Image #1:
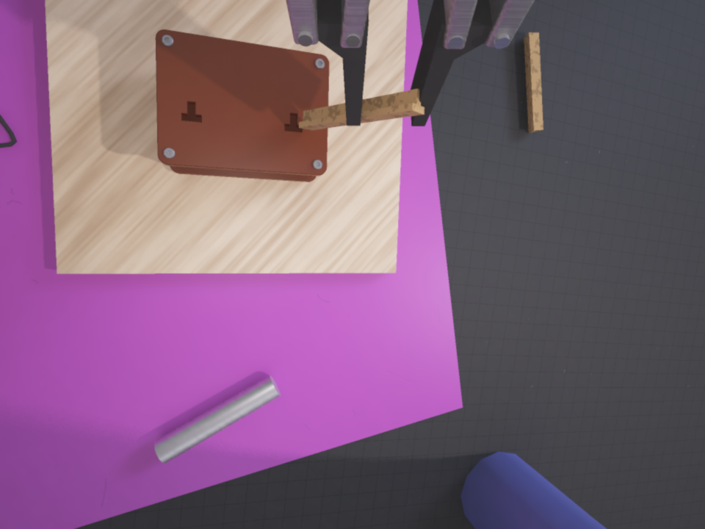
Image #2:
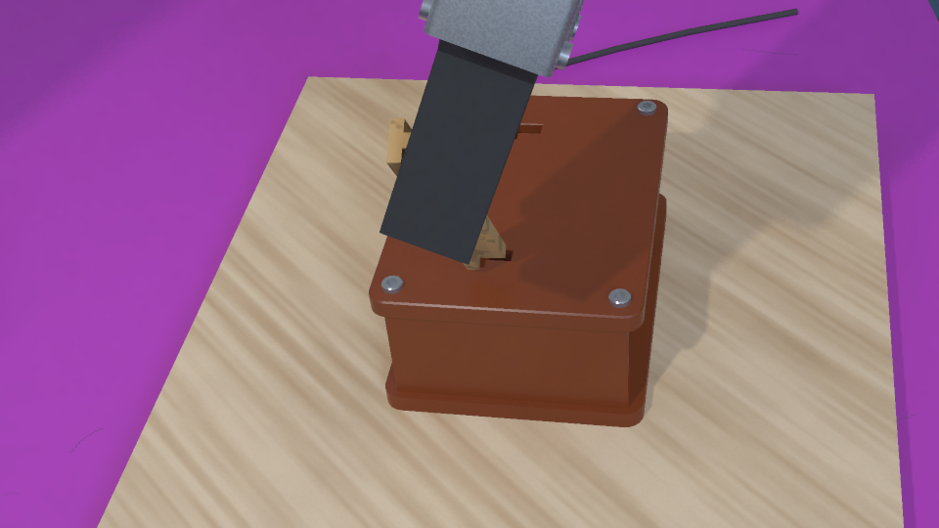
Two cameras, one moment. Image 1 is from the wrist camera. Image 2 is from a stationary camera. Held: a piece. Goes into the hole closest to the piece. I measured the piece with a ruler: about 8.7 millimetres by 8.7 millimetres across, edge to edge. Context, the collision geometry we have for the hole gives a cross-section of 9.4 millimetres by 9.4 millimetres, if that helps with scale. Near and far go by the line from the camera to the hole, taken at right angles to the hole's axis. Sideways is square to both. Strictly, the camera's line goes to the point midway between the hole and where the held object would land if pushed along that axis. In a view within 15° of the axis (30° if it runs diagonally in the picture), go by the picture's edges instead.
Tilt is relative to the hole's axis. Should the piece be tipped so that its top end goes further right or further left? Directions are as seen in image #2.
right
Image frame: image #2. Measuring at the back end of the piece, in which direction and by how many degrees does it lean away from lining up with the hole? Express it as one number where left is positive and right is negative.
+10°
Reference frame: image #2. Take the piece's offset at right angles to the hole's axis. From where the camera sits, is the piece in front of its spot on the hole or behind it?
in front
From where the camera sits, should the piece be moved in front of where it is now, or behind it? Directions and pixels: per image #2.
behind
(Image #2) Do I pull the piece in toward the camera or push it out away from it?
Push it out away from the camera, 5 mm.
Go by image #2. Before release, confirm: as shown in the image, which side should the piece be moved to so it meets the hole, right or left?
Right
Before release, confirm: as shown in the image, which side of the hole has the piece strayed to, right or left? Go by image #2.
Left
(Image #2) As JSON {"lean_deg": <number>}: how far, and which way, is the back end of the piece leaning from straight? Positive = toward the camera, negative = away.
{"lean_deg": 31}
